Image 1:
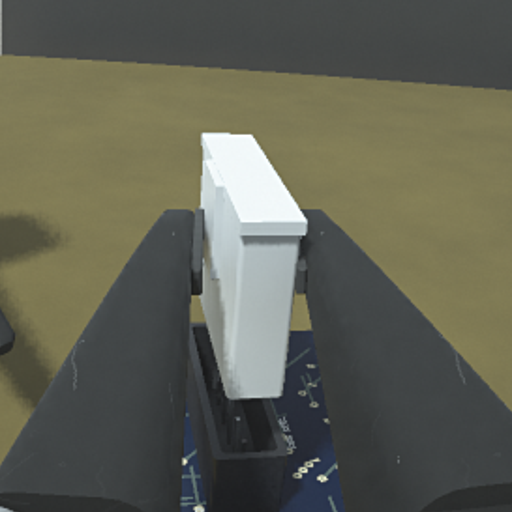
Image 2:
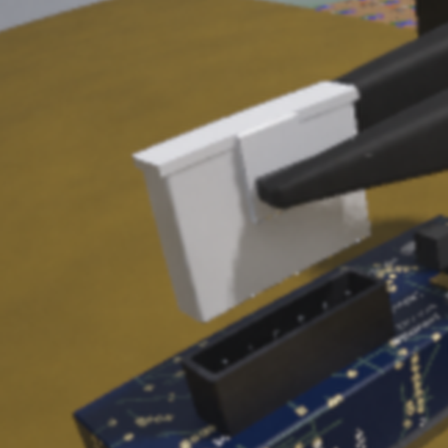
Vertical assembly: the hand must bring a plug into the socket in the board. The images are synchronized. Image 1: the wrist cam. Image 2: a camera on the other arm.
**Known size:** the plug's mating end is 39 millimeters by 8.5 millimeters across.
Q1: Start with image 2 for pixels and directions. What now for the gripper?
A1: It's lined up and straight, so push it straight in.
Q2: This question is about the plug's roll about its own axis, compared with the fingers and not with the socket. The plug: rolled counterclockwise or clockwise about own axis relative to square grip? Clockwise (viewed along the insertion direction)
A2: counterclockwise
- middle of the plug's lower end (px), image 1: [233, 333]
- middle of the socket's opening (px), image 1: [230, 381]
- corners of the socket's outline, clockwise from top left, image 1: [191, 325], [236, 325], [278, 450], [221, 453]
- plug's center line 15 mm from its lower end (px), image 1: [240, 254]
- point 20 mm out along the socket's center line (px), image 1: [238, 282]
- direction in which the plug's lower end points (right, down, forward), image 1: [-0.06, 0.96, 0.26]
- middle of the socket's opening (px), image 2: [287, 318]
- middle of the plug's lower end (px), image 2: [278, 270]
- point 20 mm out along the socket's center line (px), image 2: [267, 222]
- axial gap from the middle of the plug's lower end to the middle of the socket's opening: 10.2 mm
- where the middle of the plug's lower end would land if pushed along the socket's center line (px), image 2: [288, 318]
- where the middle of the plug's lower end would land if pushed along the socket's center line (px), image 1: [229, 382]
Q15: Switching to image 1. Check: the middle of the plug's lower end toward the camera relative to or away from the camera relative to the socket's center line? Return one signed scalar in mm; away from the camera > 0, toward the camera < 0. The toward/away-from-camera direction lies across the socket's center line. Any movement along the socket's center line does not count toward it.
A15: -0.1
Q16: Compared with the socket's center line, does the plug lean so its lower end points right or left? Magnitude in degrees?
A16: 0°
